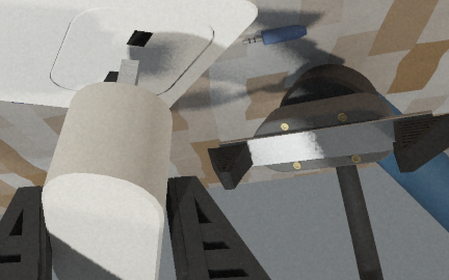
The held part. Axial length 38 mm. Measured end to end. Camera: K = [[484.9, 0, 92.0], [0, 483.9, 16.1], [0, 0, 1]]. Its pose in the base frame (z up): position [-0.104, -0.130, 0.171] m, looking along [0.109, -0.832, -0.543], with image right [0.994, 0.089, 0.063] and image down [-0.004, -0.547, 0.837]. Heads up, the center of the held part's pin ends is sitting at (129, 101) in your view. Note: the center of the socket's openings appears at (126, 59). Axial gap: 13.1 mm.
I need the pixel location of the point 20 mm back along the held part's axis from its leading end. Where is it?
(117, 167)
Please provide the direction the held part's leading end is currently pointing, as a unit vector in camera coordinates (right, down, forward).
[0.19, -0.59, 0.79]
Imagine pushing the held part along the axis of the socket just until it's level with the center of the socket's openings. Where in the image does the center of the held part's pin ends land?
(128, 55)
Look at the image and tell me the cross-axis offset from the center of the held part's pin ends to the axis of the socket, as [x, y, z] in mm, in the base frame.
[-0.2, -2.3, 0.0]
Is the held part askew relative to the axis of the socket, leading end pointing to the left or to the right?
right
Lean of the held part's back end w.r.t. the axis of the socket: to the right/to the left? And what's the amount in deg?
9 deg left
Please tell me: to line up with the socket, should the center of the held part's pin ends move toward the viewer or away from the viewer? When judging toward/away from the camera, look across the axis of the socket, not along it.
away
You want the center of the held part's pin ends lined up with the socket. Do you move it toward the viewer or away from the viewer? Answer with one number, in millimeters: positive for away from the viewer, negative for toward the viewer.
2.2
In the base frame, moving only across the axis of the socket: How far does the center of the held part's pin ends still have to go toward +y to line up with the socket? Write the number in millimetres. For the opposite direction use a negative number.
-2.3
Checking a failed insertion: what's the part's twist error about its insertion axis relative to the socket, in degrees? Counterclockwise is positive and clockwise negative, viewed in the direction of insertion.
18°
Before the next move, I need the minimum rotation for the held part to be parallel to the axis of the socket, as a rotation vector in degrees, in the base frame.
[18, 13, 1]
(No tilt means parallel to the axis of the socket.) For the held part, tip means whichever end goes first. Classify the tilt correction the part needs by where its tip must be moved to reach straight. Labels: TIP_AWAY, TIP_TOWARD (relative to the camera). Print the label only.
TIP_TOWARD
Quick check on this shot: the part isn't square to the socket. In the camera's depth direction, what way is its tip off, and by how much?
Away from the camera, 20°
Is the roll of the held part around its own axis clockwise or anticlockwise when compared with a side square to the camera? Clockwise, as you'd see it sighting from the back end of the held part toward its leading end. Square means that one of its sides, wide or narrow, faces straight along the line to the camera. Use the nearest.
anticlockwise
